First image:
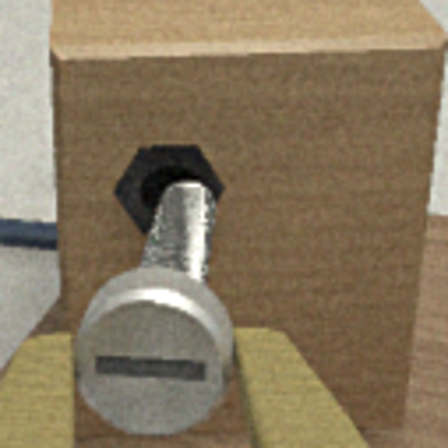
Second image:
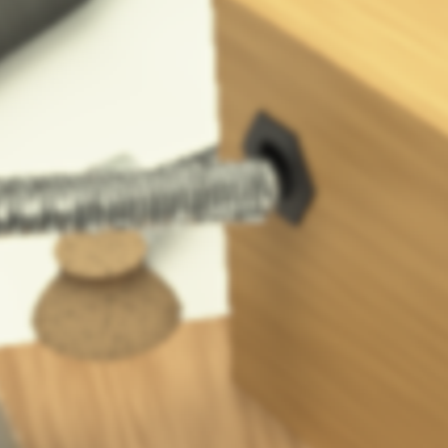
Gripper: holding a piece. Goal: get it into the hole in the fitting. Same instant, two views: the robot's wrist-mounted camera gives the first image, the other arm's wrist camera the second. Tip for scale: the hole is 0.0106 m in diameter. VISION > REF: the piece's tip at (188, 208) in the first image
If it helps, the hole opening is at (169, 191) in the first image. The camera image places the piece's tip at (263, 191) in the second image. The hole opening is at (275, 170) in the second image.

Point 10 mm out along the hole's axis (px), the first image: (174, 221)
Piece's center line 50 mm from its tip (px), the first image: (161, 321)
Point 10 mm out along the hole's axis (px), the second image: (226, 190)
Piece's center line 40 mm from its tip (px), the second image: (37, 205)
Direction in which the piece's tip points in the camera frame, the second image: [0.86, -0.18, 0.47]
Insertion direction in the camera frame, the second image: [0.79, -0.45, 0.41]
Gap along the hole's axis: 4.7 mm
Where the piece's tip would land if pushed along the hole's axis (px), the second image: (285, 181)
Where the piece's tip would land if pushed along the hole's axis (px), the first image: (185, 194)
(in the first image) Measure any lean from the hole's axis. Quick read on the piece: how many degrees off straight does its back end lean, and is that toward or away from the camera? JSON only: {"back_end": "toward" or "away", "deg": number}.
{"back_end": "toward", "deg": 15}
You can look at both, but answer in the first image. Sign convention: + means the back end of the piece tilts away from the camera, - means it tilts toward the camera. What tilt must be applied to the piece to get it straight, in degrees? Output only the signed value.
+15
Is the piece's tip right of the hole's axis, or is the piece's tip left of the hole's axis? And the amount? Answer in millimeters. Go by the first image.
Right, 2.8 mm
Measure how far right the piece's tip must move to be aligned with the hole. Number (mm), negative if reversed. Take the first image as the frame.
-2.8
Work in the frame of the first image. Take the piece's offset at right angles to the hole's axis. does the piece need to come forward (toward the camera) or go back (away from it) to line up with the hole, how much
forward, 1.2 mm
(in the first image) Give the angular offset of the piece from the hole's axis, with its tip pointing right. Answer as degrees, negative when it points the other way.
7
